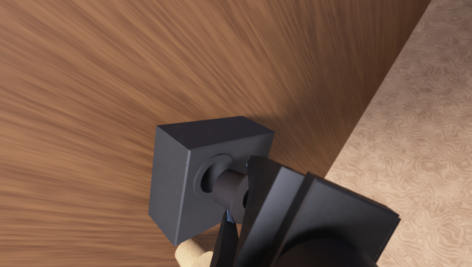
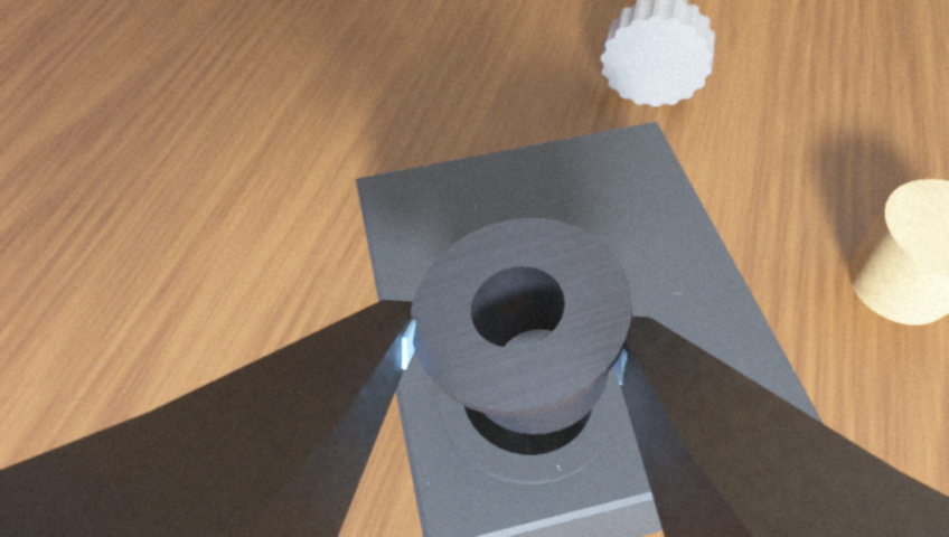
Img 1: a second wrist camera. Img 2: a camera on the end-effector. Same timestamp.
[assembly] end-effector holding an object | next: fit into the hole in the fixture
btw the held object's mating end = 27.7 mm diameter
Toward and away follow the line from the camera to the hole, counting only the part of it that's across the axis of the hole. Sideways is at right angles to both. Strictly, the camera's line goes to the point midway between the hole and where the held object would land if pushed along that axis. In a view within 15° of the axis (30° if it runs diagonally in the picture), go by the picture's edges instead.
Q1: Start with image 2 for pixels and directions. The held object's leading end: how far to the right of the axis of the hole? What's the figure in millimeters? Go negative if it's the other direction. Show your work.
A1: Leading end at (536, 365), hole at (527, 390)
Gap along the axis ≈ 12.7 mm
Pushed straight in, it lands at (532, 391)
Its miss has a component of 5.3 px to the right
Scale that way ≈ 4.77 px/mm
Offset = 5.3 / 4.77 = 1.1 mm
Answer: 1.1
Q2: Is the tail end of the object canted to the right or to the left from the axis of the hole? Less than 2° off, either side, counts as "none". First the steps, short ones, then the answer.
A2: Leading end at (536, 365)
20 mm back along its center line: (519, 313)
If it were straight, that would be at (544, 315)
The difference has a component of 25.0 px to the left
At about 5.93 px/mm, that's 25.0 / 5.93 = 4.2 mm
Its tail end leans asin(4.2 / 20) = 12° that way, so its leading end points to the right
Answer: Left
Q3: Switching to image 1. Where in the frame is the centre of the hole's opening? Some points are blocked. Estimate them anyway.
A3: (215, 177)
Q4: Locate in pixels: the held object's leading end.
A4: (225, 186)
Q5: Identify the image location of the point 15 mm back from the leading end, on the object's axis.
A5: (241, 194)
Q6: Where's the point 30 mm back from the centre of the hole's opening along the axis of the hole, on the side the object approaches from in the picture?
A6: (242, 198)
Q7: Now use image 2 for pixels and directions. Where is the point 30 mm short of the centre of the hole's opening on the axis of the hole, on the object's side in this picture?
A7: (537, 321)
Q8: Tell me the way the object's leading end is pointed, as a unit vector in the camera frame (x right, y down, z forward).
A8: [0.23, 0.55, 0.80]
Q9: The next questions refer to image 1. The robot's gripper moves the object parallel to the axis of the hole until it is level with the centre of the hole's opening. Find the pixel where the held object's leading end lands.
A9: (214, 178)
